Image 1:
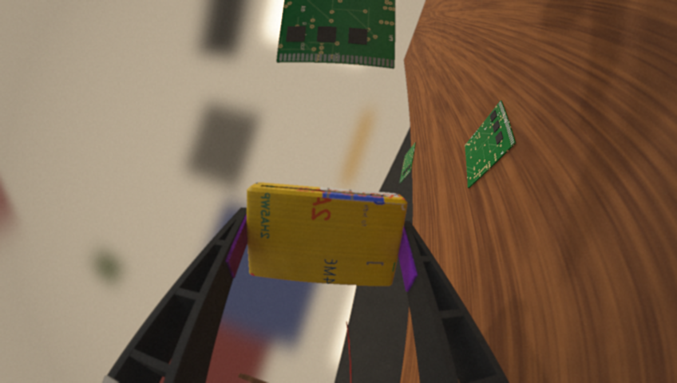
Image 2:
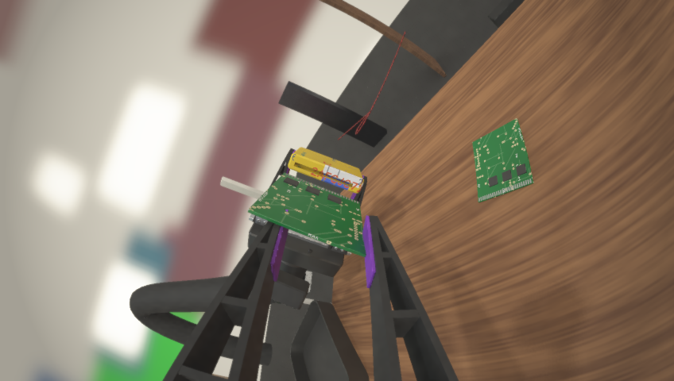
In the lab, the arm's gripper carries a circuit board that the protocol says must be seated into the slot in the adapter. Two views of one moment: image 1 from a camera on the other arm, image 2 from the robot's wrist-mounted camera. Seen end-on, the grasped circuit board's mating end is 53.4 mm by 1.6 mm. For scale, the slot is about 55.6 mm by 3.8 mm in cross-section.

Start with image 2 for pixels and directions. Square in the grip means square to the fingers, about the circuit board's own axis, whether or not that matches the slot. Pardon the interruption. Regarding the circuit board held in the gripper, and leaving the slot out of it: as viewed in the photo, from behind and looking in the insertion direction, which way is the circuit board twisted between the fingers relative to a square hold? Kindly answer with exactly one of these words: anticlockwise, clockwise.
clockwise
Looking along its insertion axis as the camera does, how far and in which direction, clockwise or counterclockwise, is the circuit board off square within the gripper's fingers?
It's 17° clockwise off square in the fingers.
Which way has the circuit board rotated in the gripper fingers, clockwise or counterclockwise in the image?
Clockwise
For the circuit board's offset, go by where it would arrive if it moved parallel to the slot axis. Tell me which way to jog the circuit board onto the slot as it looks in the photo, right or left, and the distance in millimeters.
Left, 2.0 millimeters
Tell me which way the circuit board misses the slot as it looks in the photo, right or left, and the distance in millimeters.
Right, 2.0 millimeters
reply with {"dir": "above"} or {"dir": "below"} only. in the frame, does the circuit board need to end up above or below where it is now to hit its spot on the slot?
{"dir": "below"}
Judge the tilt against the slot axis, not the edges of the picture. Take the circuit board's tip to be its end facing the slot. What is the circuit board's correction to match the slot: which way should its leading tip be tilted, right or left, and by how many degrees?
Left, 2 degrees
